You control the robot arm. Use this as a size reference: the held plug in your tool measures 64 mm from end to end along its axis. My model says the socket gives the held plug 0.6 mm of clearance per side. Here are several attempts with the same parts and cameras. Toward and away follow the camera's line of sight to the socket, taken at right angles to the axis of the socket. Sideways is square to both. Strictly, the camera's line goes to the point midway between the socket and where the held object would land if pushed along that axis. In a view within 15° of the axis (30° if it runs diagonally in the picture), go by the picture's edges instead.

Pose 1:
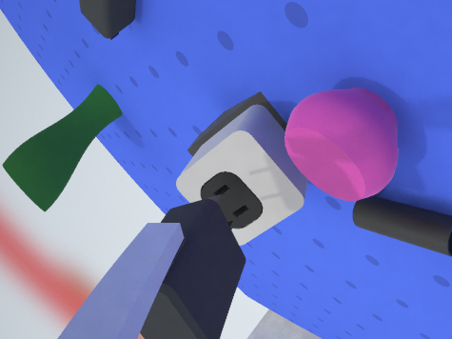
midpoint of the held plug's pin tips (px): (221, 210)
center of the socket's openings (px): (231, 201)
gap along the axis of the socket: 15.5 mm

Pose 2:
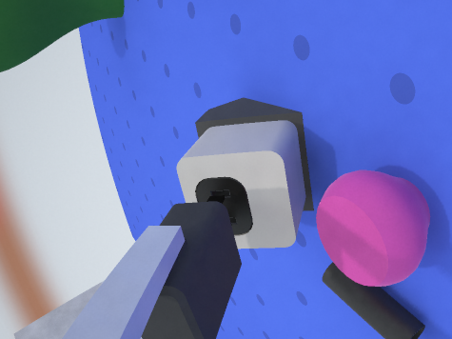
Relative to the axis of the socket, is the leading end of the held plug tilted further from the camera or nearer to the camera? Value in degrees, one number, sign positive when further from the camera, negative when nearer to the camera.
0
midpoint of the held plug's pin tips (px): (221, 210)
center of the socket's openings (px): (224, 207)
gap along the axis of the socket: 2.1 mm

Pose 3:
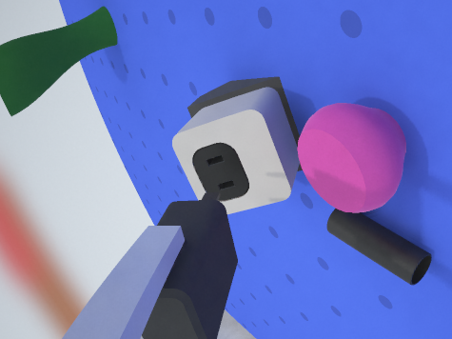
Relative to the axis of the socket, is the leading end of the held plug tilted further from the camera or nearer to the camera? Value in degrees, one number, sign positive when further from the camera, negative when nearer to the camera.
0
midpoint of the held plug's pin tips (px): (216, 206)
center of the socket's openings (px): (220, 173)
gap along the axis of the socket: 21.1 mm

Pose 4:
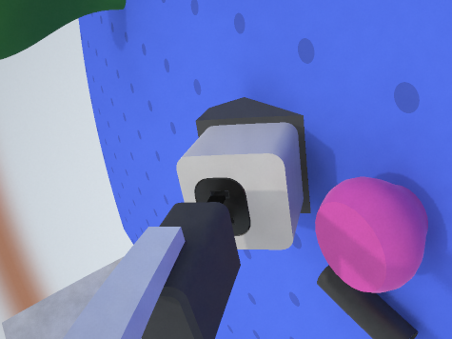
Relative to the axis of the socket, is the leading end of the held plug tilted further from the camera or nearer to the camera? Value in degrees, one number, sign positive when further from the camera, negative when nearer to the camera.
0
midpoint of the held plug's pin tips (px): (221, 210)
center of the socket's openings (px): (222, 208)
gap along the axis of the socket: 1.8 mm

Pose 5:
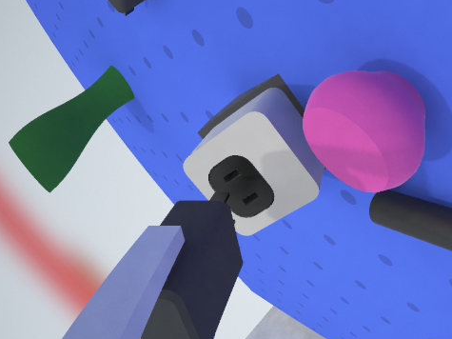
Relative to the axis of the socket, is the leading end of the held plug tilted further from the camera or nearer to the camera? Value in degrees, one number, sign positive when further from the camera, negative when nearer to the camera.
-2
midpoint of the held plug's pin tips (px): (225, 207)
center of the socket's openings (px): (240, 187)
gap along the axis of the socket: 9.6 mm

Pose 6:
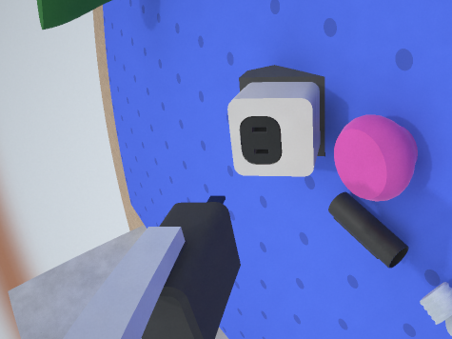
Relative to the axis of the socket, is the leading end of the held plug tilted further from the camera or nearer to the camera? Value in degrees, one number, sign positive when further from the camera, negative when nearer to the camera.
0
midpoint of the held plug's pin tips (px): (221, 210)
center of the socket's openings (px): (260, 140)
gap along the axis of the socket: 63.9 mm

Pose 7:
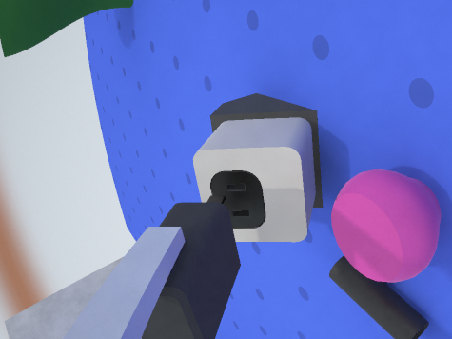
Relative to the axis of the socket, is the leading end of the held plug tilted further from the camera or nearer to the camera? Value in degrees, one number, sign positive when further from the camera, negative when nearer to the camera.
0
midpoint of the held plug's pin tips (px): (221, 210)
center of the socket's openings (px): (238, 200)
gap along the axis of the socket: 6.9 mm

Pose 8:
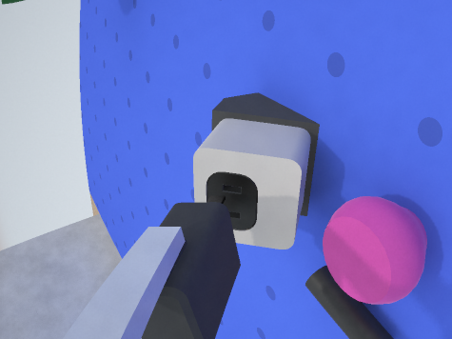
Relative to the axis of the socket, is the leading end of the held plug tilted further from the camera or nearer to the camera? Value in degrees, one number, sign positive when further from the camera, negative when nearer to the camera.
0
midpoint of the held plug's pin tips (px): (221, 210)
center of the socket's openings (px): (231, 202)
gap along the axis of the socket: 7.0 mm
